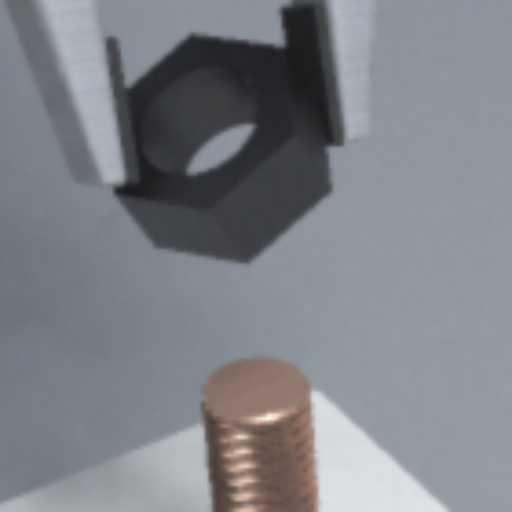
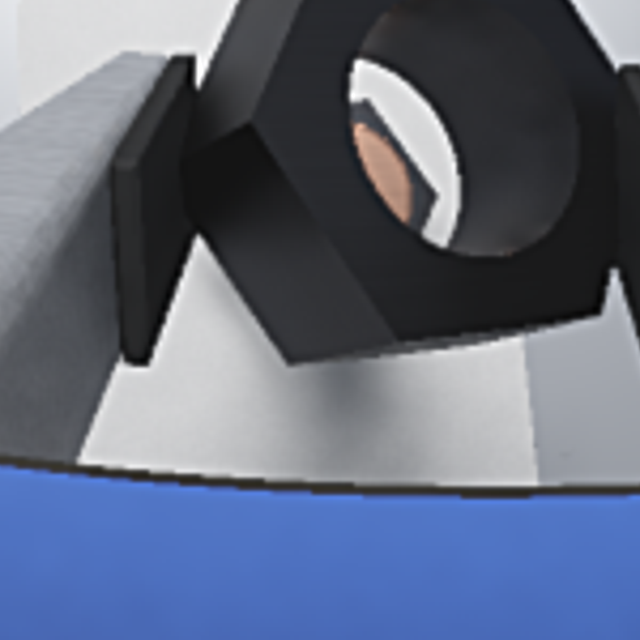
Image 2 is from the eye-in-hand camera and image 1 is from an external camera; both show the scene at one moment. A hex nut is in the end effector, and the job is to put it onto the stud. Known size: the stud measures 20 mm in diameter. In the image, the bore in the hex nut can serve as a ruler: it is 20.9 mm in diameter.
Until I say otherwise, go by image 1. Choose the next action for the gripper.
Swing the hex nut's tail end 19.9 degrees right and 21.0 degrees to the far side, pivoting on its leading end. Shift the hex nut 0.7 mm to the far side. Then slide it straight on.
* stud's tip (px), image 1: (255, 387)
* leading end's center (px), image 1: (239, 176)
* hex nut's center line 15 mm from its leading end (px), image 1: (204, 127)
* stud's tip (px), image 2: (333, 198)
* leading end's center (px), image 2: (357, 173)
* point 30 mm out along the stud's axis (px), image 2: (349, 188)
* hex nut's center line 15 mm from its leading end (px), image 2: (456, 127)
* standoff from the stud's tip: 44.2 mm
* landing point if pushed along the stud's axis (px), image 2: (331, 191)
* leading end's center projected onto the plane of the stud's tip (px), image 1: (257, 389)
